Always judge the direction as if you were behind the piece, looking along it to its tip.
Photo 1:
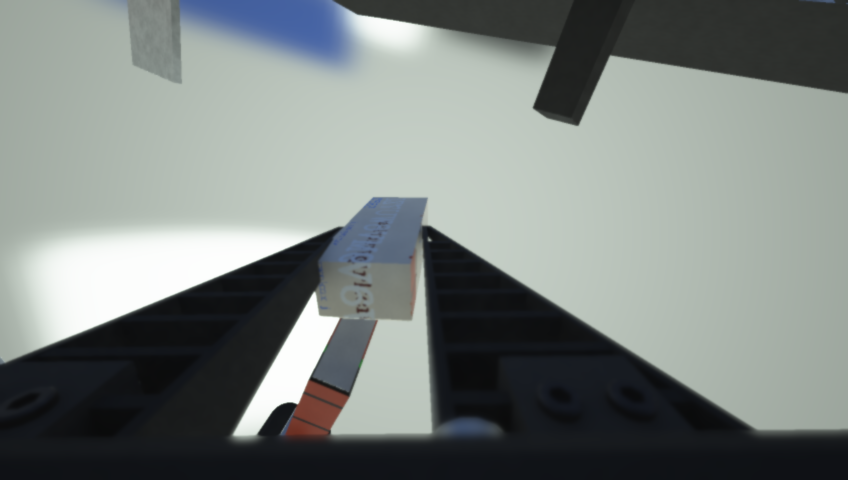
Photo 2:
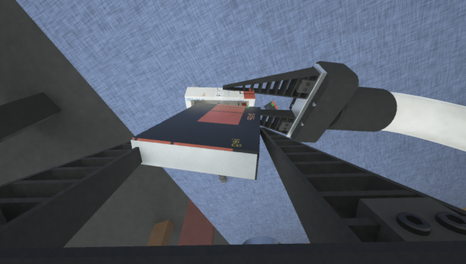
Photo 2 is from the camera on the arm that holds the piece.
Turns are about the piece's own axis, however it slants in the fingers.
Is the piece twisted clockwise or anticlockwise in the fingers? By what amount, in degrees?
clockwise, 4°
